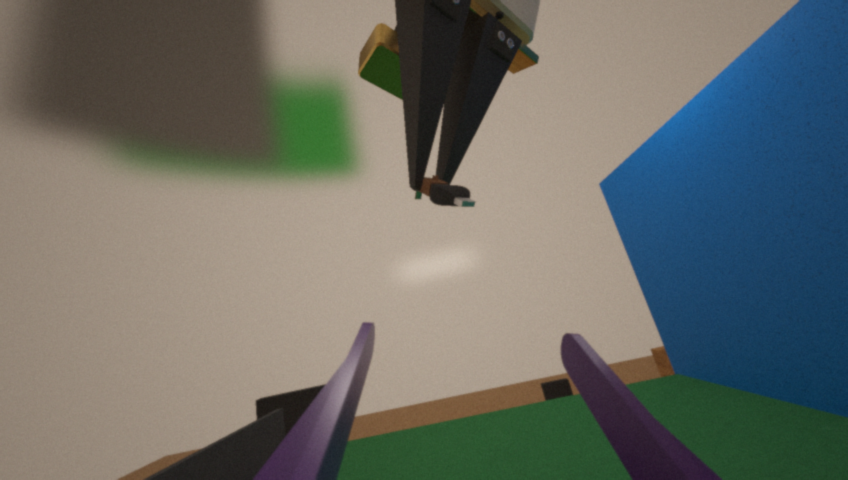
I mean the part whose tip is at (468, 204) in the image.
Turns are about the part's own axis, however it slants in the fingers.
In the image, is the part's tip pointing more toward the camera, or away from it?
Toward

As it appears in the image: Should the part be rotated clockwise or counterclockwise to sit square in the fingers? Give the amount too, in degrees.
Clockwise, 13.0 degrees

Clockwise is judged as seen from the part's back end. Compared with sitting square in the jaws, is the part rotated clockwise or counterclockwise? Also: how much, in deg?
Clockwise, 13.0 degrees

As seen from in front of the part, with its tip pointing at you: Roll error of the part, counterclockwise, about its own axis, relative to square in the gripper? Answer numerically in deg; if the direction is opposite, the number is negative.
13.0
